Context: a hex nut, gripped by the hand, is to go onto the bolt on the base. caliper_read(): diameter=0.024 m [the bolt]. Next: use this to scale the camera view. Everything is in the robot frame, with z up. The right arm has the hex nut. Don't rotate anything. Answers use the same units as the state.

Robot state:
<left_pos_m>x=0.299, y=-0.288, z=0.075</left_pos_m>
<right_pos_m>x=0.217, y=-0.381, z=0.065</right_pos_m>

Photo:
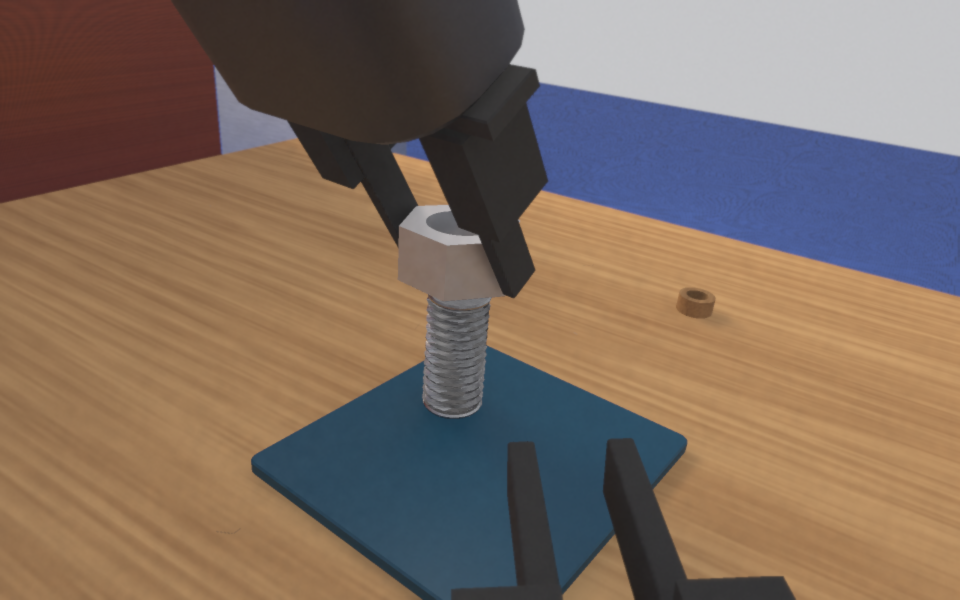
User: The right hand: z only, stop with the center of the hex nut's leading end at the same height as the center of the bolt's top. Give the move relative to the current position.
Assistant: x=0.000, y=0.000, z=-0.007
